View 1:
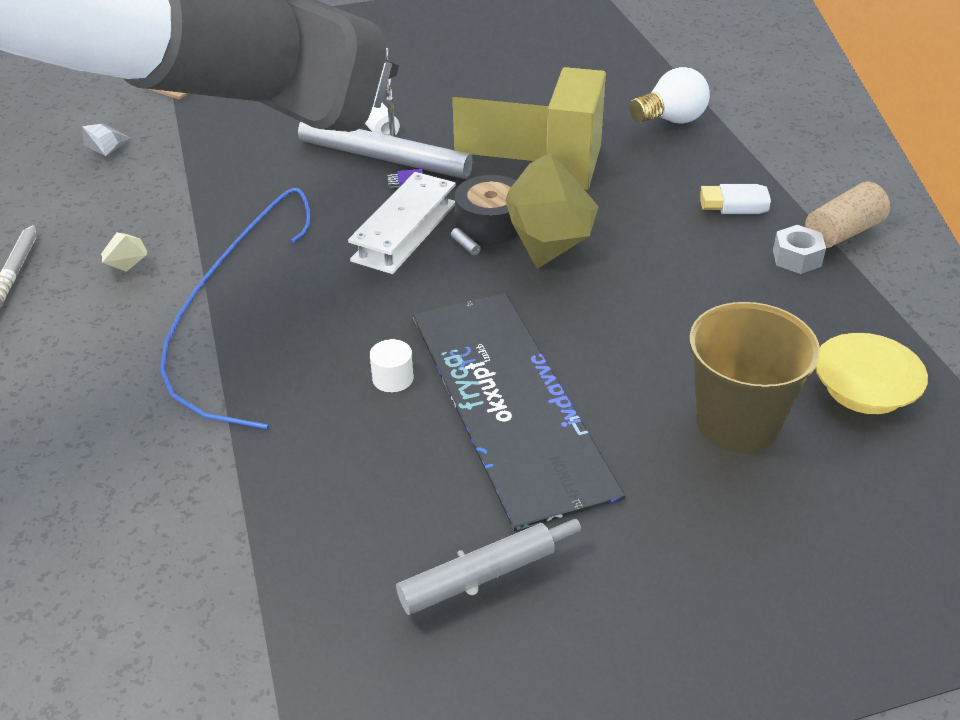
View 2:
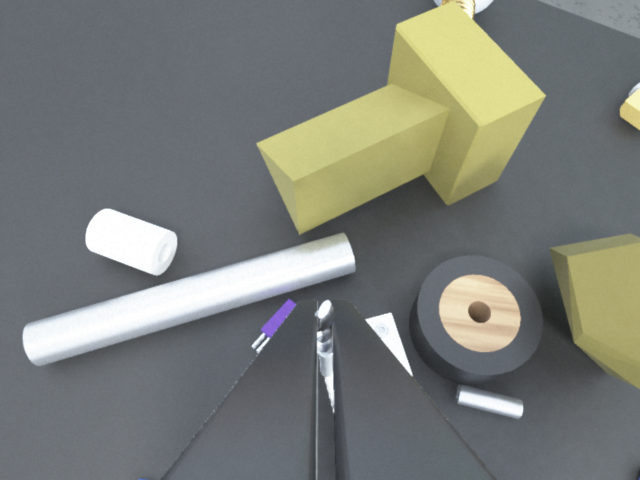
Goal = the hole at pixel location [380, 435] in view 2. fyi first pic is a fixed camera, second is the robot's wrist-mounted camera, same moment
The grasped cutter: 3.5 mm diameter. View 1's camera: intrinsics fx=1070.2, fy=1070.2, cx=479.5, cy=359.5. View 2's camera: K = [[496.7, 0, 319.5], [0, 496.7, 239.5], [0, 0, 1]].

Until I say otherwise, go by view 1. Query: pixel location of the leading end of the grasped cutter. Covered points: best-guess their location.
(392, 135)
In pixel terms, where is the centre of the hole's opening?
(401, 208)
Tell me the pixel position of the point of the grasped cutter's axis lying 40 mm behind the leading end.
(387, 72)
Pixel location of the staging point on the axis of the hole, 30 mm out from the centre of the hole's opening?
(397, 164)
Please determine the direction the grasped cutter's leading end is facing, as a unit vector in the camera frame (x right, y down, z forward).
[0.02, 0.74, 0.67]
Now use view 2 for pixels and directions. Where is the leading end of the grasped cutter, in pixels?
(327, 370)
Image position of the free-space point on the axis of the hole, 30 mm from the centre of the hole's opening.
(391, 427)
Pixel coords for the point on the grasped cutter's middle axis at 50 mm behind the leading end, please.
(324, 316)
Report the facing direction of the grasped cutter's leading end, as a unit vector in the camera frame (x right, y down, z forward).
[0.02, 0.43, 0.90]
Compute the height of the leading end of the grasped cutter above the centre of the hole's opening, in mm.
36.8 mm
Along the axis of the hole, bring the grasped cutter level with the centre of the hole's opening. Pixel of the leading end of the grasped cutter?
(326, 391)
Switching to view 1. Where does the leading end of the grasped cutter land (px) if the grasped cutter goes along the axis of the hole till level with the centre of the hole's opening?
(397, 188)
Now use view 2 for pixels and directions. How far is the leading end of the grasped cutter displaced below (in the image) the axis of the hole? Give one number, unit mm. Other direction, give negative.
-13.8
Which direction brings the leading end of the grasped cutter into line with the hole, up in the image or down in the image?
down
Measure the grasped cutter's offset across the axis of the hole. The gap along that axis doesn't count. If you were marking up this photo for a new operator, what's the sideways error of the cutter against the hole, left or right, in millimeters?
Left, 17.2 mm
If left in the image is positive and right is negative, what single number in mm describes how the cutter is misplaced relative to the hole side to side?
+17.2 mm
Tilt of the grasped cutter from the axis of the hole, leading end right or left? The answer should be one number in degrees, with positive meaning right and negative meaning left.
0
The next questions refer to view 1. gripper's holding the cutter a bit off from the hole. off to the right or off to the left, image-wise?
to the left
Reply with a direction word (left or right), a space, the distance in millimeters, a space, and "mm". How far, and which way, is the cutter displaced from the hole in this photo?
left 1.5 mm
